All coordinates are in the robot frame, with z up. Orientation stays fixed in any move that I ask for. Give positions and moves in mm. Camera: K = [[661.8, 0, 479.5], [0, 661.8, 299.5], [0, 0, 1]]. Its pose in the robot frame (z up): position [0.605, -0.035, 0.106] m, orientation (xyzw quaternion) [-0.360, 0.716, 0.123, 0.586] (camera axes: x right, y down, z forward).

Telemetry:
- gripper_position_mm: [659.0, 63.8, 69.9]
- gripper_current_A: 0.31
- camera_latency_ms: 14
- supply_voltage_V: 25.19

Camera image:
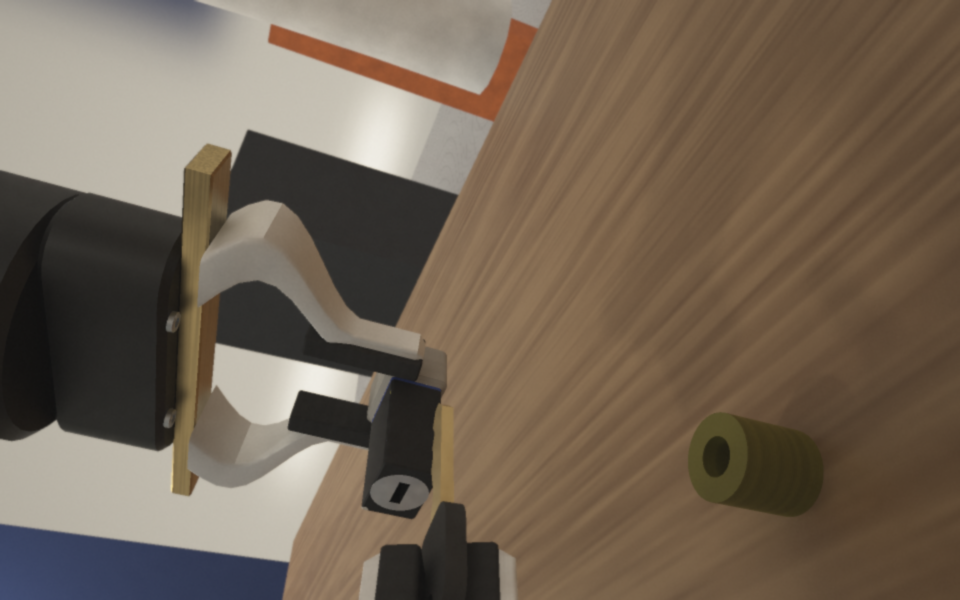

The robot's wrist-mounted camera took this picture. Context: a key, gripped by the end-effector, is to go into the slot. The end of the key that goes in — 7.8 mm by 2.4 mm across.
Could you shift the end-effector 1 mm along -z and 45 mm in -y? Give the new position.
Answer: [659.0, 18.8, 68.9]
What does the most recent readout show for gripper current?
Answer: 0.31 A
